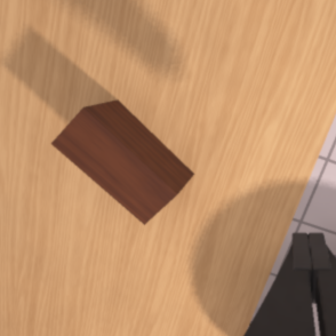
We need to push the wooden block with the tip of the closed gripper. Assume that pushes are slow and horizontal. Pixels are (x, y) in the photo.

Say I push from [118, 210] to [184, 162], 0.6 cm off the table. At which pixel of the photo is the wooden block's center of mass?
[130, 160]

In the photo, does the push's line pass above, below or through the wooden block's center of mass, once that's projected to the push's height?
Below it

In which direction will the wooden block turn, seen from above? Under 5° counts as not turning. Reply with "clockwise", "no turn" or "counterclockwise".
counterclockwise
